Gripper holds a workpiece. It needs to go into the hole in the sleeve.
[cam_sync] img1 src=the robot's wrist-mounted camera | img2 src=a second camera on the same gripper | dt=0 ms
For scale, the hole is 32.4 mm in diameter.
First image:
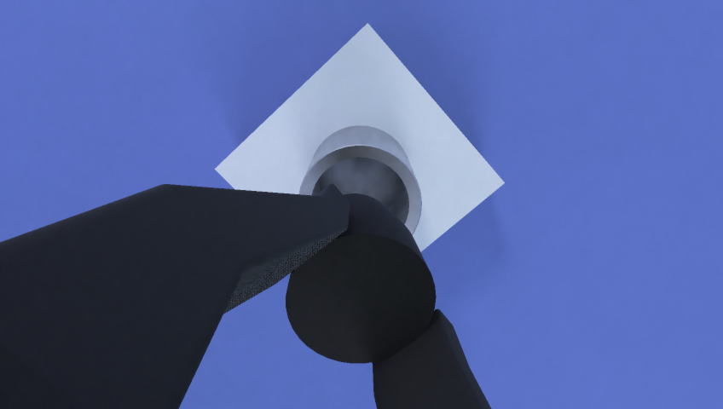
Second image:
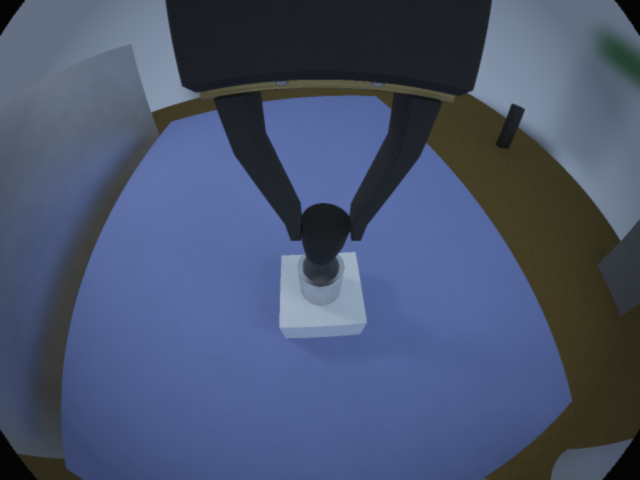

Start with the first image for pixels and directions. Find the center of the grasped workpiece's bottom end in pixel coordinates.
[353, 232]

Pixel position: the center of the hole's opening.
[359, 205]

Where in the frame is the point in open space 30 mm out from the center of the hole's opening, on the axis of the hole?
[359, 237]

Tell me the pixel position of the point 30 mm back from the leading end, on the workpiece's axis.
[359, 287]

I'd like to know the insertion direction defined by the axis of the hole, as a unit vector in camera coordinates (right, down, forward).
[0.00, -0.28, 0.96]

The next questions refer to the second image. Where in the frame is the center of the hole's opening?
[320, 266]

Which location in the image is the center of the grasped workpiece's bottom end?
[320, 251]

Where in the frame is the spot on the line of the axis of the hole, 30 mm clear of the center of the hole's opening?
[320, 245]

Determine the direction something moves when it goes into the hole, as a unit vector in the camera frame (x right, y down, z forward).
[0.00, 0.64, 0.77]

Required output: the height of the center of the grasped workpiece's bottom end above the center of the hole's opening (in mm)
24.4 mm

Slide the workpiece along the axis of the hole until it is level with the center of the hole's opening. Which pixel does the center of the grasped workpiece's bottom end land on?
[320, 268]

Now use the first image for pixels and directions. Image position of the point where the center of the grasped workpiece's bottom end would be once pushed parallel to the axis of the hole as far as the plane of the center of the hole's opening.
[354, 208]

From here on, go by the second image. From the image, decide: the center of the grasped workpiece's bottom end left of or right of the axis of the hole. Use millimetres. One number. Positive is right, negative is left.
-0.5

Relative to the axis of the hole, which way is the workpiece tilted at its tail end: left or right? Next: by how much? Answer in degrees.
right, 7 degrees

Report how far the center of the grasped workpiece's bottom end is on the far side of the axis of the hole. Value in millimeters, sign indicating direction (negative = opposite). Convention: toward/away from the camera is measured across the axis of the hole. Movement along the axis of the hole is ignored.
-1.9

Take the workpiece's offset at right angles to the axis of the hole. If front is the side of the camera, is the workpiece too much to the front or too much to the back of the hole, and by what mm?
Too much to the front, 1.9 mm.

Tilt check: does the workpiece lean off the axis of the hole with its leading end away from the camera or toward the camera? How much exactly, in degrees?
away, 1 degree

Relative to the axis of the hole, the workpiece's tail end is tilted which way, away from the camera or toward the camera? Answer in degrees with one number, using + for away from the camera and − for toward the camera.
-1
